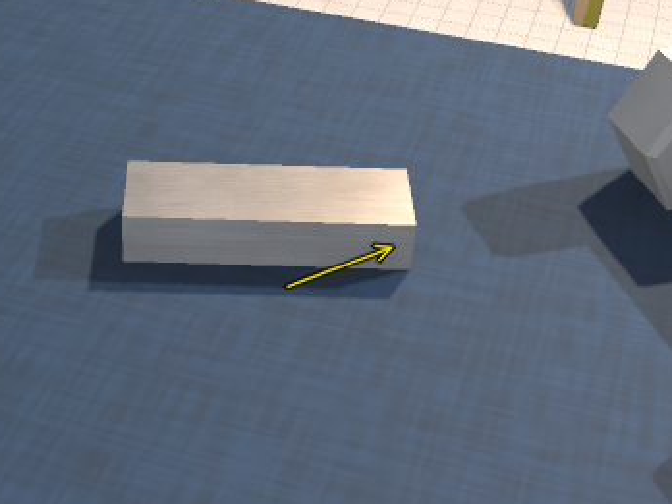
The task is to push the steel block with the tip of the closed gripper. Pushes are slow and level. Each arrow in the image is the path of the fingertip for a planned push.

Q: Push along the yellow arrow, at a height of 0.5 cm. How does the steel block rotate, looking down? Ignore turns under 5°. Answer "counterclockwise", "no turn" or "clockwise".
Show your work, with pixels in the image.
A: The push goes from (286, 286) to (391, 247).
In the image, it goes mostly right.
The center of mass is at (266, 214). Projected to the push's height, it's at (266, 225).
The push's line passes below the center of mass.
Pushing right, below the center of mass, turns it counterclockwise.
Answer: counterclockwise
